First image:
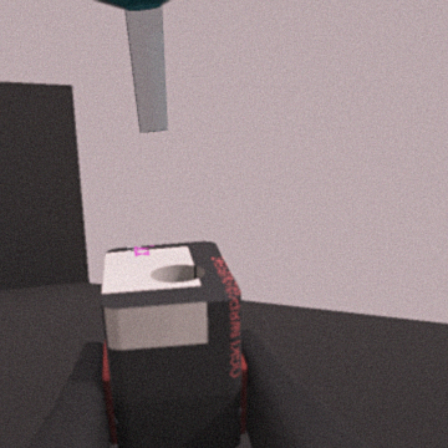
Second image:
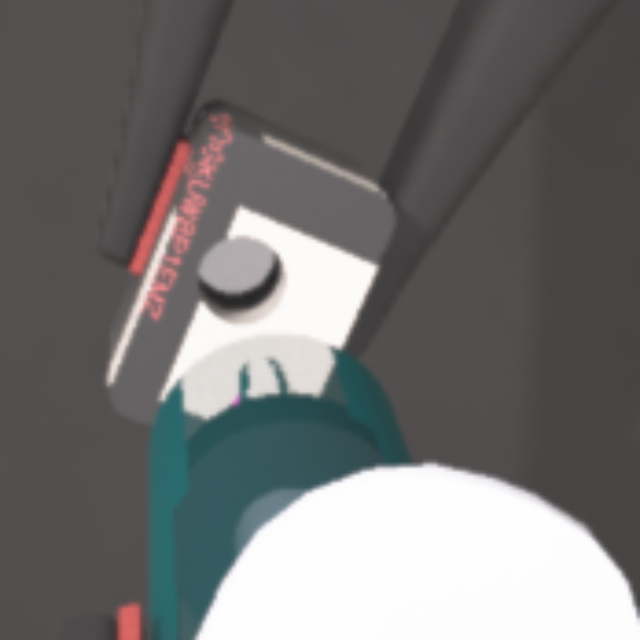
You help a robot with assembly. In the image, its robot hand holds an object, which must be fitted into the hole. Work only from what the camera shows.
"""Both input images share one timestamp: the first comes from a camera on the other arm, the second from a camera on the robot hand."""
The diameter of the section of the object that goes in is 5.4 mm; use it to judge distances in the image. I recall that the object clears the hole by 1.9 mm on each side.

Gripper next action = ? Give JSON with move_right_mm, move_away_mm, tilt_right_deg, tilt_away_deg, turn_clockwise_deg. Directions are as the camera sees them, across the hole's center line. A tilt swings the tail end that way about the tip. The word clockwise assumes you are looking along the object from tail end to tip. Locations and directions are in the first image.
{"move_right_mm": 2.5, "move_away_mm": -3.9, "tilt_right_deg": 1, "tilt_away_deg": -4, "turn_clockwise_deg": 0}
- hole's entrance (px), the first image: (177, 273)
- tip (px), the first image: (153, 131)
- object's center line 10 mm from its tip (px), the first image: (147, 57)
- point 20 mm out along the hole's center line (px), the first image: (171, 143)
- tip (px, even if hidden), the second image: (261, 378)
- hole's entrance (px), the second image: (242, 281)
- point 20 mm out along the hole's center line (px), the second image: (255, 325)
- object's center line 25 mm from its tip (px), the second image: (279, 482)
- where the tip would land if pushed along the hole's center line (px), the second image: (247, 325)
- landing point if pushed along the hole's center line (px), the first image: (162, 266)
